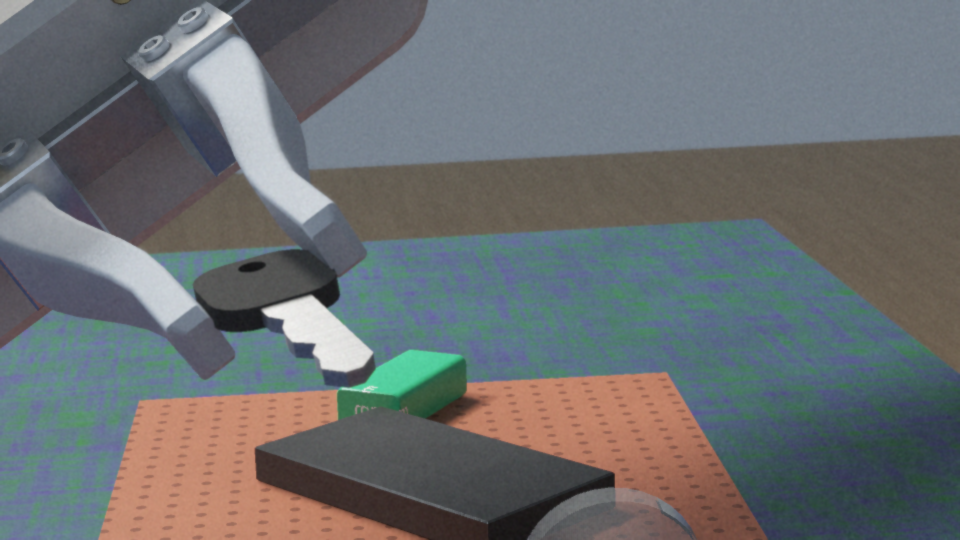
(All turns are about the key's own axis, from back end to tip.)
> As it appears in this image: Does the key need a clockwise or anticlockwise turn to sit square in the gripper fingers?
anticlockwise
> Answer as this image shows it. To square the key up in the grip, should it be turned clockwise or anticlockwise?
anticlockwise
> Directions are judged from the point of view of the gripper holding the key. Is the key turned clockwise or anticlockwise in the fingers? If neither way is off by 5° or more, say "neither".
anticlockwise
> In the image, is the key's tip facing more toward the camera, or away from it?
toward
